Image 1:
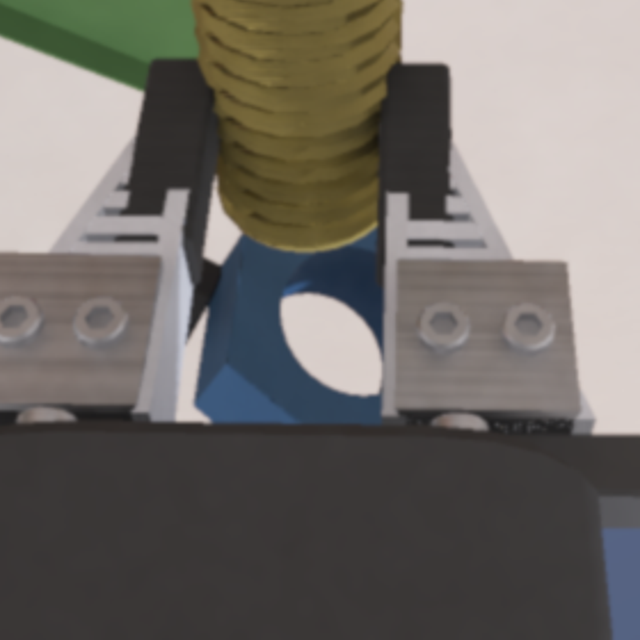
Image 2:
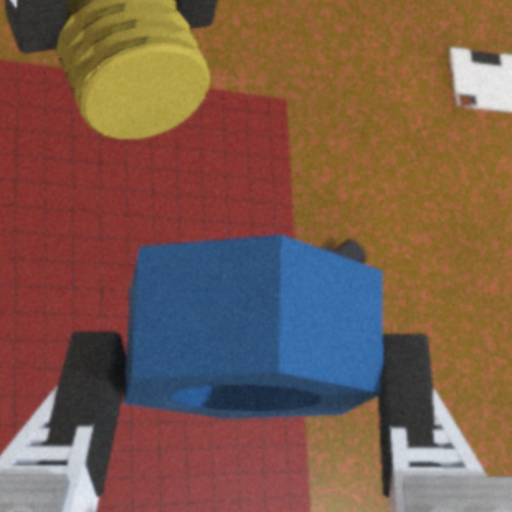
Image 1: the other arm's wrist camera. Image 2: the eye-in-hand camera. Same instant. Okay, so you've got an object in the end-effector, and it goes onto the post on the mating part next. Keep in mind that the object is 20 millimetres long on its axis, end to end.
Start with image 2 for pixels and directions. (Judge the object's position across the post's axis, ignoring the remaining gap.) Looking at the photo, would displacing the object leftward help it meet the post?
Yes
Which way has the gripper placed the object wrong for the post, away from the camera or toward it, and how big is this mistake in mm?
Away from the camera, 6.6 mm.
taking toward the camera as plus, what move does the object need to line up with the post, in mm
+6.6 mm
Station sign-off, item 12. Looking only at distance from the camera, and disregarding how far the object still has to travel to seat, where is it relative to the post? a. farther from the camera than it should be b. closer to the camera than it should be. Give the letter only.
a
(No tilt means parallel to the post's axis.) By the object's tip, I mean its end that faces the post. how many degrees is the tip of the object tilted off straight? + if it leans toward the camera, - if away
+4.9°
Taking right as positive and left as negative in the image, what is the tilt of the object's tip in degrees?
24.3°
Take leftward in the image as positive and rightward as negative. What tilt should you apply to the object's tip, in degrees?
24.3°
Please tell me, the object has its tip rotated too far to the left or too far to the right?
Too far to the right.
